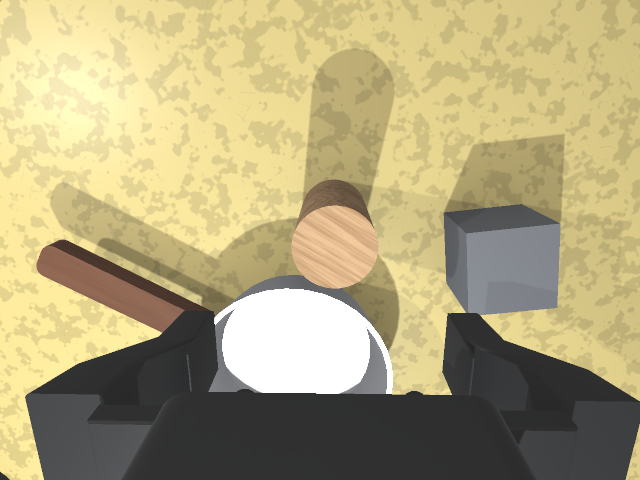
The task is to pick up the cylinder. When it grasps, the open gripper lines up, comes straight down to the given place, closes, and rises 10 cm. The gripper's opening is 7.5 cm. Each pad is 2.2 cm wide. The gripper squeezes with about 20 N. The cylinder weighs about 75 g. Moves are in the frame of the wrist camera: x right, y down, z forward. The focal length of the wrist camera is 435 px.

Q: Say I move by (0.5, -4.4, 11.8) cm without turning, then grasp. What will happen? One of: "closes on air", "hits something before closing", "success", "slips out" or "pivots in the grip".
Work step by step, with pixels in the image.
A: Open fingertips: (271, 222) and (396, 222)
Their height above the table: 3.9 cm
Way in: clear.
The fingers overlap it by 4.3 cm from their tips.
Width at the pads: 4.3 cm
Once gripped, the pads press on it head-on.
Weight: about 75 g
Center of mass: (334, 227), 0.2 cm horizontally from the middle of where it's gripped
The pads can hold that.
Answer: success

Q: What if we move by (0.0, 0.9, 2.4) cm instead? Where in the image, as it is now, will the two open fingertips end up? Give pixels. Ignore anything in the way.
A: (230, 350) and (426, 353)

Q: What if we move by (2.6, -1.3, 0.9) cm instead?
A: (296, 298) and (512, 299)

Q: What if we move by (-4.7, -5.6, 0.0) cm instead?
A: (72, 170) and (299, 170)
